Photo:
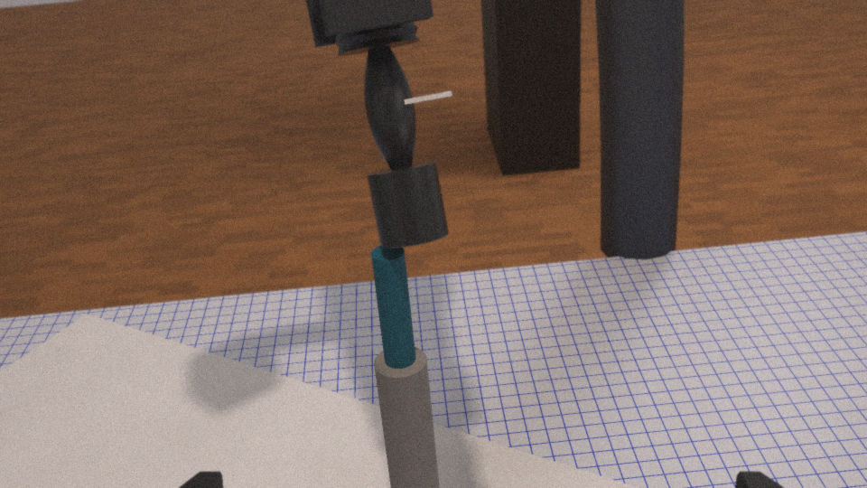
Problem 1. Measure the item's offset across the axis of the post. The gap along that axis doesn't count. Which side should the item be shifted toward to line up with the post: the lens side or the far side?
the far side
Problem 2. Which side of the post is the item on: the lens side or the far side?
the lens side
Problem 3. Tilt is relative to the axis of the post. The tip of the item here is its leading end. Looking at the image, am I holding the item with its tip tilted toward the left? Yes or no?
No
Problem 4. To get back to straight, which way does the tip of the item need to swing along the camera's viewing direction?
Away from the camera
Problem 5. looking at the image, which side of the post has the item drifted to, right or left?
right
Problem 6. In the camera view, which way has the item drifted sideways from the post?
To the right
